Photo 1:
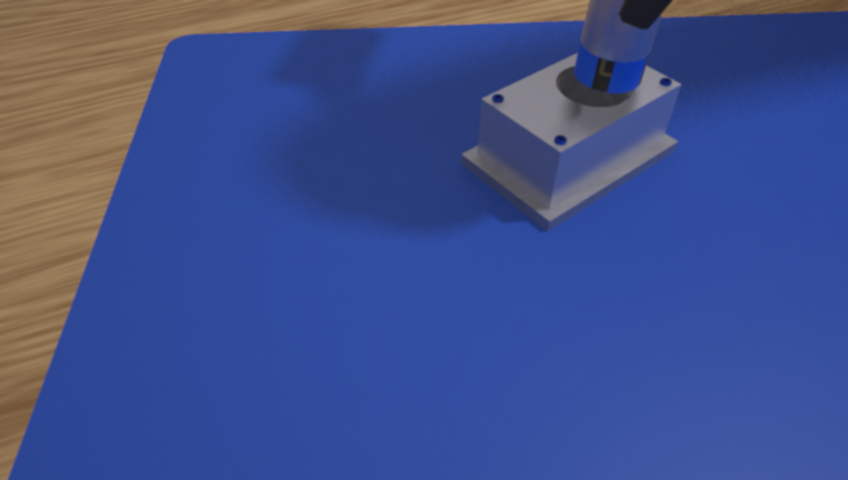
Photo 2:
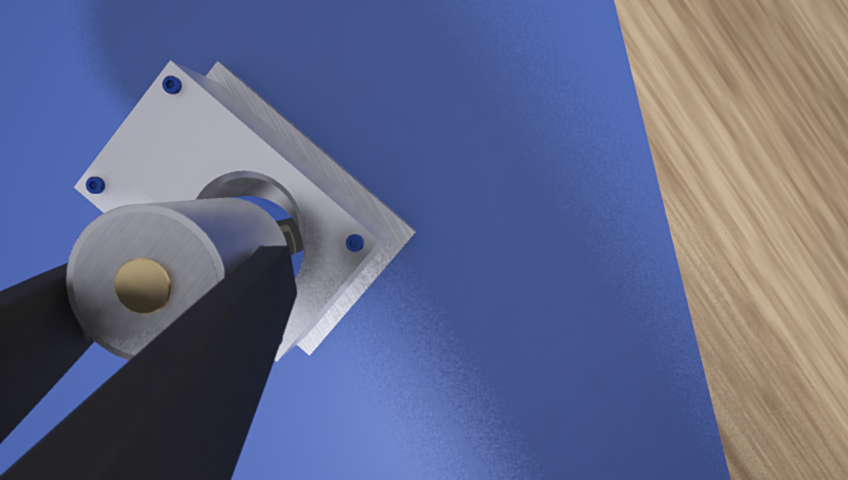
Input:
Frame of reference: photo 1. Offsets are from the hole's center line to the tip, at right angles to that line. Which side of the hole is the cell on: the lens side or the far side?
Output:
the far side
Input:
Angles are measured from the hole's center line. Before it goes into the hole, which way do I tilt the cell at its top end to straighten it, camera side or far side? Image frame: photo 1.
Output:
Camera side
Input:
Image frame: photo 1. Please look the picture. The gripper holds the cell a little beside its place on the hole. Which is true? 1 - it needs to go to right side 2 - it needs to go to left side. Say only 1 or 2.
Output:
2
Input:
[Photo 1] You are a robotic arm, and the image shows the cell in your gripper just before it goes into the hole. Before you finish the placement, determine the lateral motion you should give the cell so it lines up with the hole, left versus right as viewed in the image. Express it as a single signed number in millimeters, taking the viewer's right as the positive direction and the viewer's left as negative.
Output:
-5.2 mm
